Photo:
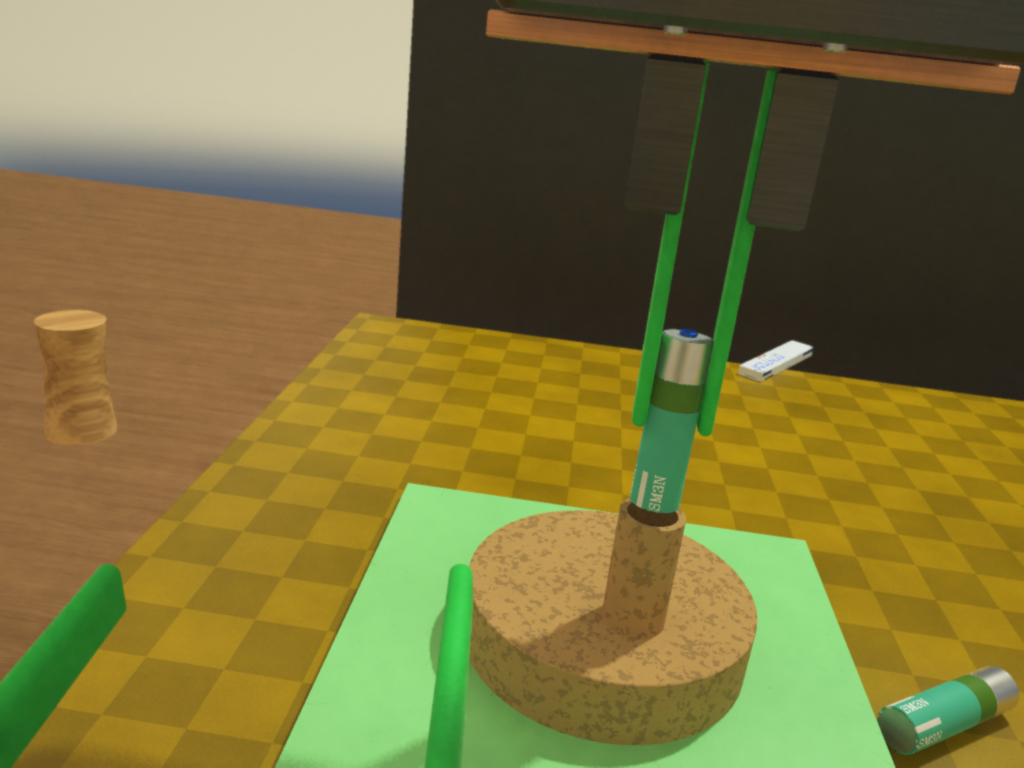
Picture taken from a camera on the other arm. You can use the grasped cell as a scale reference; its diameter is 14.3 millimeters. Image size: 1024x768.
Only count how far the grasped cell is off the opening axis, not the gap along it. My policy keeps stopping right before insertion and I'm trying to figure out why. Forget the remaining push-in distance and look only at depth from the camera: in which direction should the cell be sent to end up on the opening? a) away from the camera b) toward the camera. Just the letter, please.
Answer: b
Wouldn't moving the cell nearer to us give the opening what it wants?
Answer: Yes
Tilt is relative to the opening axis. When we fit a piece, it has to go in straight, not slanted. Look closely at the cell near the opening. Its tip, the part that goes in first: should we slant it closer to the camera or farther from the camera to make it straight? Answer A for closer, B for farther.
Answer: B
